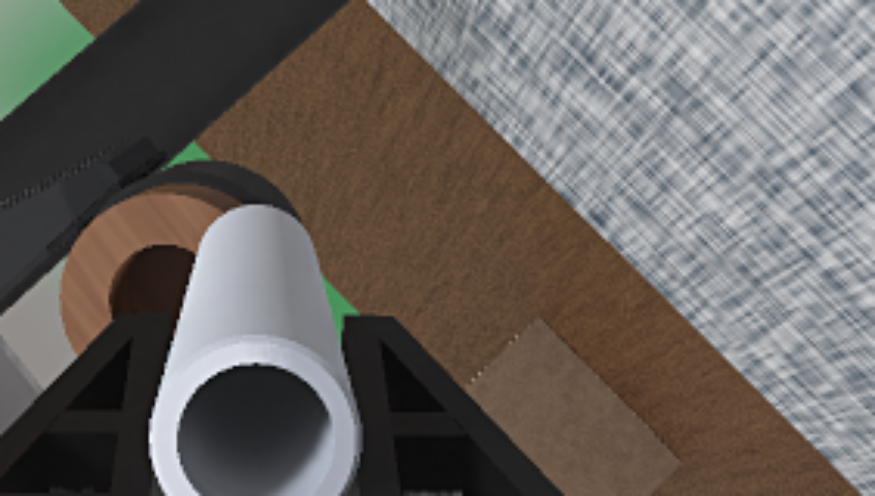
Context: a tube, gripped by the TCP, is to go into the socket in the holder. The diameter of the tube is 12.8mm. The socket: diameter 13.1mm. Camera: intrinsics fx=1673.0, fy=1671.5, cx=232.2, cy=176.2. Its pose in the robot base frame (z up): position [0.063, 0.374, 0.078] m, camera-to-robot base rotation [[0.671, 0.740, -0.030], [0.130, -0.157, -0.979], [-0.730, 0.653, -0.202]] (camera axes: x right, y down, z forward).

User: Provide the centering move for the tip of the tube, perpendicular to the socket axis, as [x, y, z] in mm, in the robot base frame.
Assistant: [-3.7, -4.4, 11.7]
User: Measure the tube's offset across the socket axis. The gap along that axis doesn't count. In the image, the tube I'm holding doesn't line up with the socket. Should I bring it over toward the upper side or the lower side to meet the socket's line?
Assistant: lower
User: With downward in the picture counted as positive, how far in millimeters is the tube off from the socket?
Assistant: -6 mm
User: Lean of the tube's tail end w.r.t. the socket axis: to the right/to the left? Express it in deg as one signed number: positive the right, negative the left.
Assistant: 7
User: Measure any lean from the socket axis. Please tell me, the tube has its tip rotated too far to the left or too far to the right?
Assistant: Too far to the left.
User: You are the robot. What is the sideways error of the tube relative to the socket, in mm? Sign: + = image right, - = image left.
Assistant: +12 mm
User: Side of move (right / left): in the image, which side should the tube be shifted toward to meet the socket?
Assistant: Left
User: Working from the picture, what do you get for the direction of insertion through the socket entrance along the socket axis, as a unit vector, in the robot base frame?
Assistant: [0.00, -0.94, -0.35]
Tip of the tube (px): x=256, y=264
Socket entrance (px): x=164, y=300
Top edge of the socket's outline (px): x=164, y=244
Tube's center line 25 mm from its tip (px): x=256, y=300
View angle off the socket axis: 14°
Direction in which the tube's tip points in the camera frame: [0.01, -0.08, 1.00]
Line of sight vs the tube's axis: 8°
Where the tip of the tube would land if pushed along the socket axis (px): x=267, y=252
